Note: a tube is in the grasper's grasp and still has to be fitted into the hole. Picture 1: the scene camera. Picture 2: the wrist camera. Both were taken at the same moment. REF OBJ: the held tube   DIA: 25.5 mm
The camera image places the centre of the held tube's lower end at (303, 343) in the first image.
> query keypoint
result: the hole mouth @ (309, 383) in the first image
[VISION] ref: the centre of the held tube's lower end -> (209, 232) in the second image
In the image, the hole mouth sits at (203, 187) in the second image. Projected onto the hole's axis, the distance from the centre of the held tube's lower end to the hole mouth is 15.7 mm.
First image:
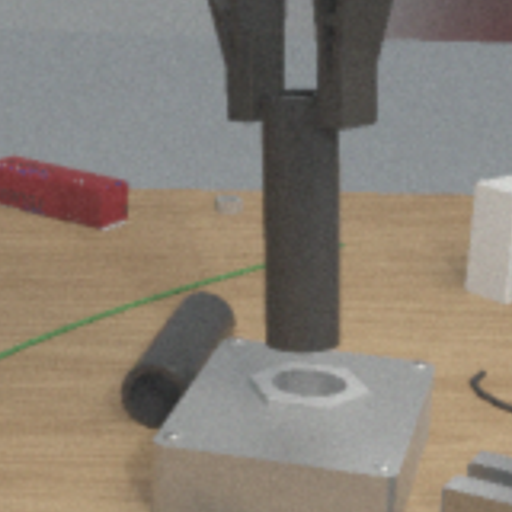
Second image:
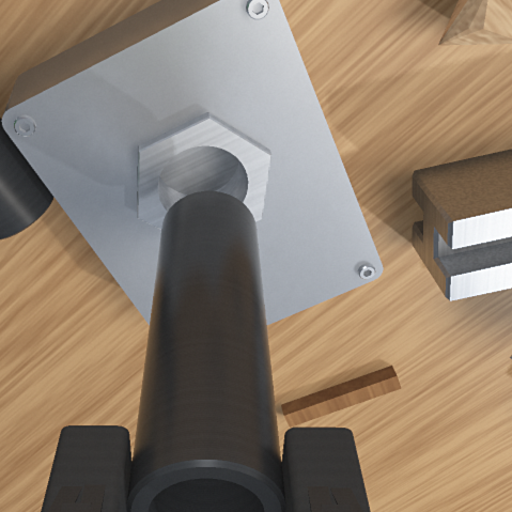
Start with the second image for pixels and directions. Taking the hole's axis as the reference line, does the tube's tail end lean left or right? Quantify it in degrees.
left, 6°
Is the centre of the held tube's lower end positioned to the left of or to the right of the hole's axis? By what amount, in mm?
left, 1 mm
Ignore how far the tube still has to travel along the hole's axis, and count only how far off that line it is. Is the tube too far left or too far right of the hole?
left
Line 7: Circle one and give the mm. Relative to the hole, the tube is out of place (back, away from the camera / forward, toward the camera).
Back, away from the camera, 5 mm
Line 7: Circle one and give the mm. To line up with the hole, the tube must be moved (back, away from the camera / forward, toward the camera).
Forward, toward the camera, 5 mm
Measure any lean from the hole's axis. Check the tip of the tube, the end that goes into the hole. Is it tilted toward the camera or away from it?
Away from it
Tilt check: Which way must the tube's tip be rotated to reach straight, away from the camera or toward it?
The tip must be rotated 3° toward the camera.
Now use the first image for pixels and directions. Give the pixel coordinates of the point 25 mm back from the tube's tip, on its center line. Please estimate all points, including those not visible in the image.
(302, 270)
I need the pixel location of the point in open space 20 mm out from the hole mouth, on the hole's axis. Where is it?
(312, 327)
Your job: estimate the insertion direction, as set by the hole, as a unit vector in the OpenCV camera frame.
[-0.04, 0.95, 0.31]
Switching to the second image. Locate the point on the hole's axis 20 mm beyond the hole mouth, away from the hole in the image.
(211, 225)
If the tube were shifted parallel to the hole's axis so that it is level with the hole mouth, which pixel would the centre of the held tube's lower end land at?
(203, 202)
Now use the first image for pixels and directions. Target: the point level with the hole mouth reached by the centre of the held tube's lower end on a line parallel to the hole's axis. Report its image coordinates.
(300, 386)
